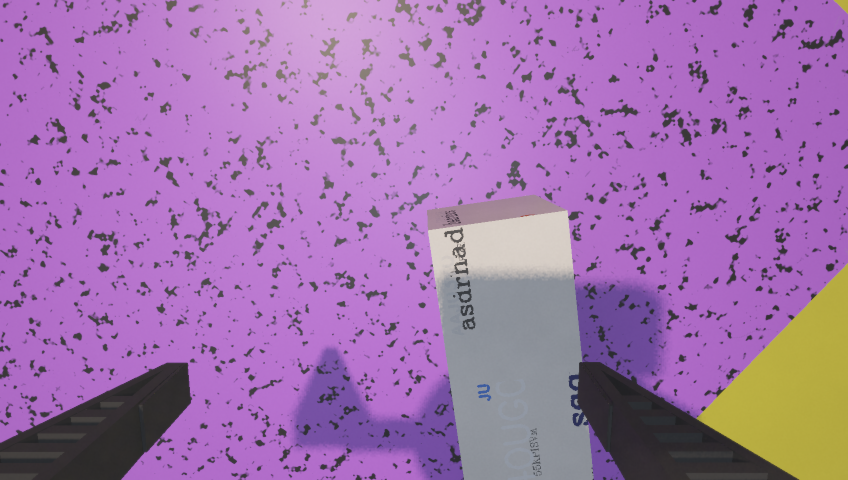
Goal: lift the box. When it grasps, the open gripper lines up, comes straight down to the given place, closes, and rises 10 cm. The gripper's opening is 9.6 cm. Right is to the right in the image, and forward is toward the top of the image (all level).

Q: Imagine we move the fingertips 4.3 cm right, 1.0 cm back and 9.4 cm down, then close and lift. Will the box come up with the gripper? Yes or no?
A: Yes

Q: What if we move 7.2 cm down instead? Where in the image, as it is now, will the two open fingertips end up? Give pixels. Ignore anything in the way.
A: (270, 299) and (524, 299)

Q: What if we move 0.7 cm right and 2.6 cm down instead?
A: (250, 344) and (576, 343)
